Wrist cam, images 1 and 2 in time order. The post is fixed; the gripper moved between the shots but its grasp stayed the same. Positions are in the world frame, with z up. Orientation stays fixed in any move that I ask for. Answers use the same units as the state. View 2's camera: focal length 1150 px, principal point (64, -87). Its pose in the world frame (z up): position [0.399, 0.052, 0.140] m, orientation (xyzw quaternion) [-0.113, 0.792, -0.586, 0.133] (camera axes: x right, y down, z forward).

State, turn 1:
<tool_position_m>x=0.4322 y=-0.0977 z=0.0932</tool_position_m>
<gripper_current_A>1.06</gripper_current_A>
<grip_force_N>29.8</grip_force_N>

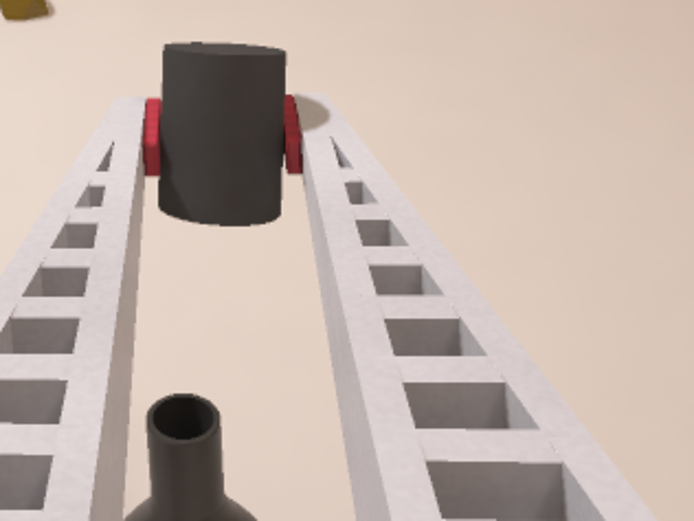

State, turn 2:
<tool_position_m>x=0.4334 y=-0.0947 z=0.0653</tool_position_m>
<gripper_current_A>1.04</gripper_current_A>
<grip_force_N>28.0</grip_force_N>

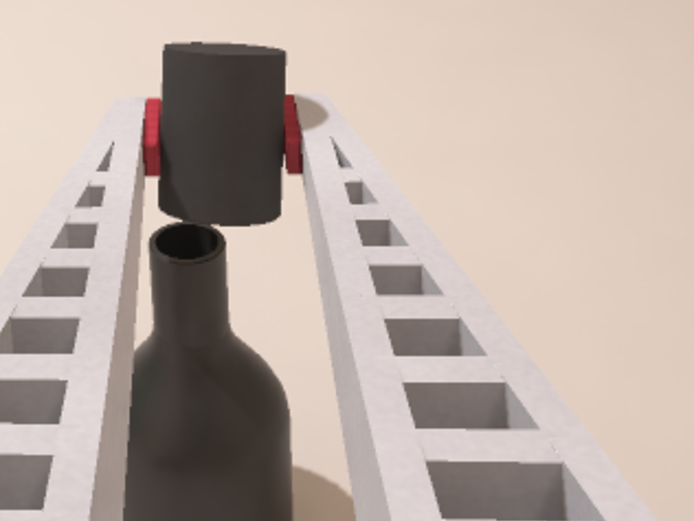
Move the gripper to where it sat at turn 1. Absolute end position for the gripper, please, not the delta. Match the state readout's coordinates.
x=0.4322 y=-0.0977 z=0.0932
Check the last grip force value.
28.0 N
